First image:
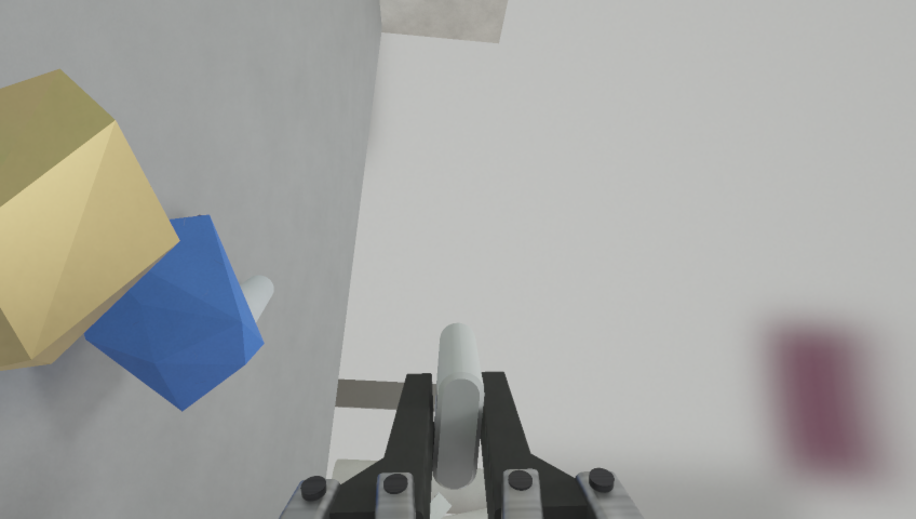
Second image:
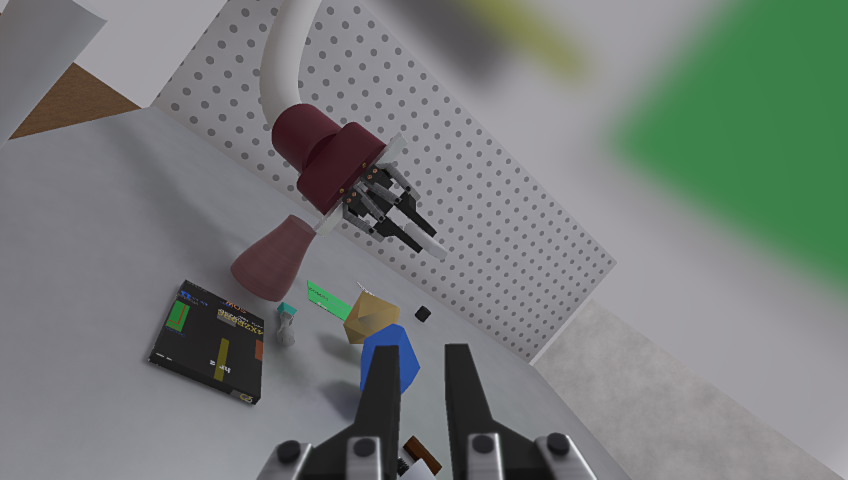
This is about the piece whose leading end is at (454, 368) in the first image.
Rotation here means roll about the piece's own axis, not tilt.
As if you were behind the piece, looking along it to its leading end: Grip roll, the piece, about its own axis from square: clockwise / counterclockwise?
clockwise
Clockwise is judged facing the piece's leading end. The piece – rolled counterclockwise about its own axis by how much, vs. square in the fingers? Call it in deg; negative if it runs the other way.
+6
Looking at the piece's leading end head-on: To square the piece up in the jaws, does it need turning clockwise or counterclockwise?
clockwise
